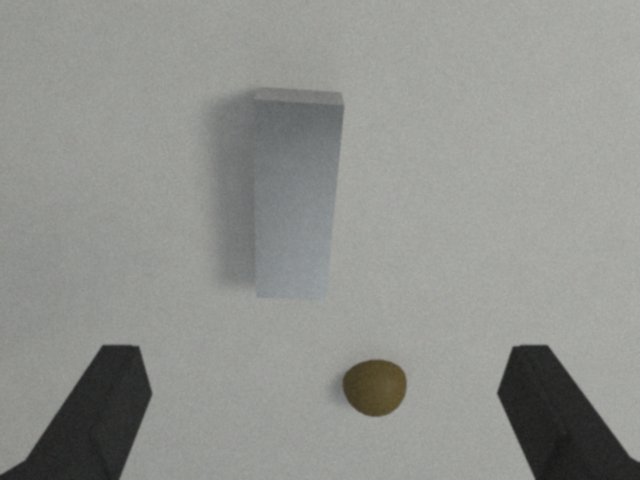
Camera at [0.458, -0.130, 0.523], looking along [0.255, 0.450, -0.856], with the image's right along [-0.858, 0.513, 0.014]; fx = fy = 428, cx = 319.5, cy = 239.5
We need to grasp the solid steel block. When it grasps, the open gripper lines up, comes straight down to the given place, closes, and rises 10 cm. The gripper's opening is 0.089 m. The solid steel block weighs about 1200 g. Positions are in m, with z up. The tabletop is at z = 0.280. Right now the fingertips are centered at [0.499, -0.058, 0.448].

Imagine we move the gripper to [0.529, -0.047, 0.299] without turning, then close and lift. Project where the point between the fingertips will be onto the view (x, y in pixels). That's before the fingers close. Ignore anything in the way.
[282, 200]

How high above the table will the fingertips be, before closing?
0.019 m

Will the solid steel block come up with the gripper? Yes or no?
Yes
